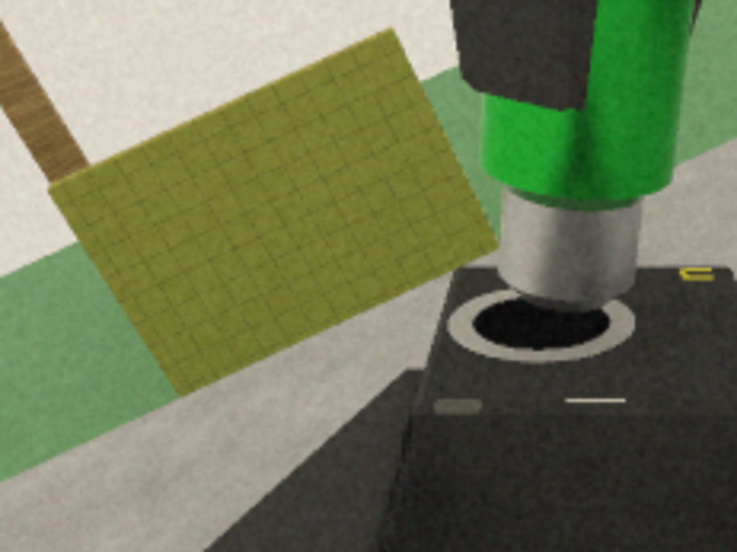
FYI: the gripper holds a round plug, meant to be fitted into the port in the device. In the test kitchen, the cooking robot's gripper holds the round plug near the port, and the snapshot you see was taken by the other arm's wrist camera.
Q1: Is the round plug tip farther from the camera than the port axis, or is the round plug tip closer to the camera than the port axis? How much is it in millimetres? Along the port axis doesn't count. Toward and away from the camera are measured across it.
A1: Closer, 1.3 mm
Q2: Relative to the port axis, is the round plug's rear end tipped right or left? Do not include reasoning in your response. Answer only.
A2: Right
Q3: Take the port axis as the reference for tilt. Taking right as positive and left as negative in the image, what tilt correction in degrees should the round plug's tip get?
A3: 5°
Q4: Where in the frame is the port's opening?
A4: (541, 321)
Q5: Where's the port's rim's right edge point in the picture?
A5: (610, 320)
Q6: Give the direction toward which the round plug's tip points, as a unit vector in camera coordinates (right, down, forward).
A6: [-0.09, 0.93, 0.37]
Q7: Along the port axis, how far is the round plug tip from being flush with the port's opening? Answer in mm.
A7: 4.0 mm
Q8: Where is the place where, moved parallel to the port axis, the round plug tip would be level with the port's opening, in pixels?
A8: (565, 326)
